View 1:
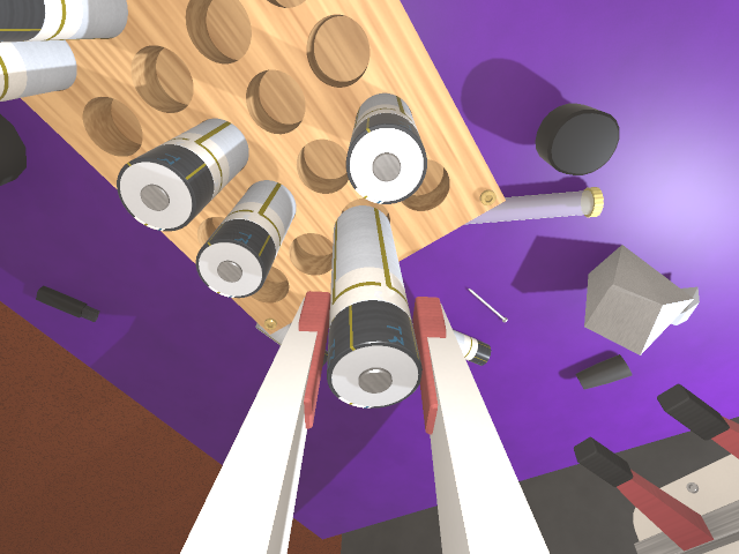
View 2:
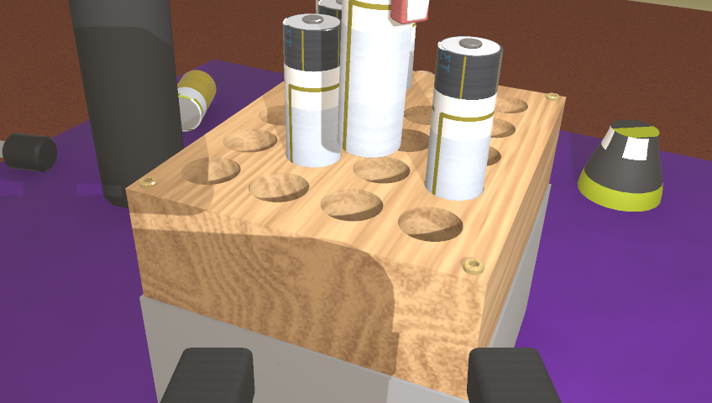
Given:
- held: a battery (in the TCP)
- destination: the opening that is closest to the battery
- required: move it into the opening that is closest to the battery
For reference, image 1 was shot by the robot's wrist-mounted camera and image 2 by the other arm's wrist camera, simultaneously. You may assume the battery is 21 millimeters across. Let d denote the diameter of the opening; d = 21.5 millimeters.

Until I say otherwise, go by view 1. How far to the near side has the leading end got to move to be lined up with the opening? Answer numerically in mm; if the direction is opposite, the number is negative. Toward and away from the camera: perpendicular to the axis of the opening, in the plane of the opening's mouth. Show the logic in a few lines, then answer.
View 1: leading end at (362, 231), opening at (365, 222)
View 2: leading end at (368, 141), opening at (351, 204)
Let g be the gap along the axis, d the offset away from view 1's camera, and s the offset to the right in view 1
s ≈ -0.8 mm
In view 1 it looks 3.5 mm out along the axis: 0.41 g + 0.91 d + 0.01 s = 3.5
In view 2 it looks 20.7 mm out along the axis: 0.86 g - 0.25 d - 0.45 s = 20.7
Solving: g = 21.9 mm, d = -6.0 mm
=> -6.0

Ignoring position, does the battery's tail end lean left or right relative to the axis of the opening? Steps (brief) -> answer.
Leading end at (362, 231)
50 mm back along its center line: (370, 319)
If it were straight, that would be at (355, 316)
The difference has a component of 14.5 px right
At about 3.86 px/mm, that's 14.5 / 3.86 = 3.8 mm
Its tail end leans asin(3.8 / 50) = 4° that way, so its leading end points left
=> right

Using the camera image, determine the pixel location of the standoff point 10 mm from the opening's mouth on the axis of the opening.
(364, 232)

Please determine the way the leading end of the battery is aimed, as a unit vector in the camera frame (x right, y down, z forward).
[-0.05, -0.55, 0.83]

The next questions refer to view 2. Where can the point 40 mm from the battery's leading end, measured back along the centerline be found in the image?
(376, 24)

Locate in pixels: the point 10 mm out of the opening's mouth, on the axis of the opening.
(352, 178)

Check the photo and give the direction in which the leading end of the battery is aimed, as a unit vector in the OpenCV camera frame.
[-0.05, 0.81, 0.58]

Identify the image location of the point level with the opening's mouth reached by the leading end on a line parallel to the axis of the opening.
(366, 199)

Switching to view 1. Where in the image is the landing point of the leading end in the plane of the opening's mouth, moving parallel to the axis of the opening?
(364, 208)
